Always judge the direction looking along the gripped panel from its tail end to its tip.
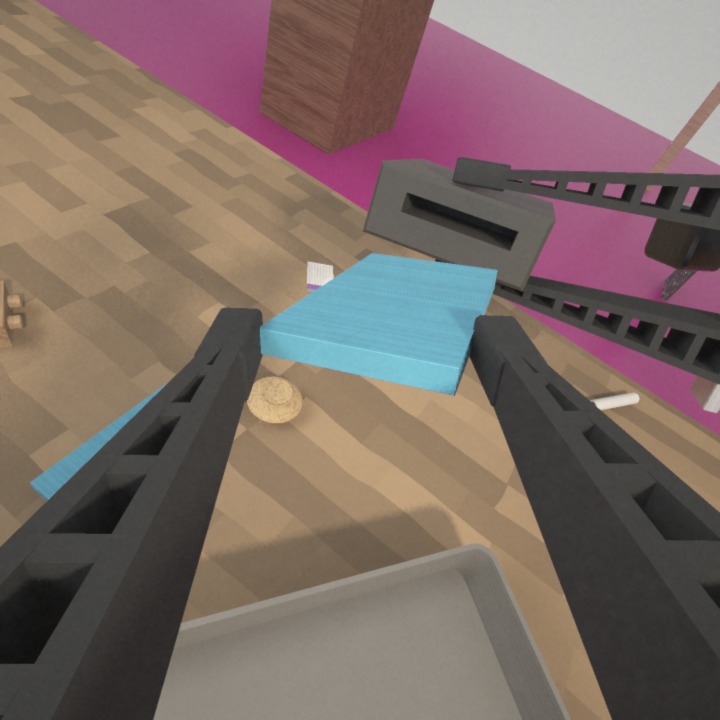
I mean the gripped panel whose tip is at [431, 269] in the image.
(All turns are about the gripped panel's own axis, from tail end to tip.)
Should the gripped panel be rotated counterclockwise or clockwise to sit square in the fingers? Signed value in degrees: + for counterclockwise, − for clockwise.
0
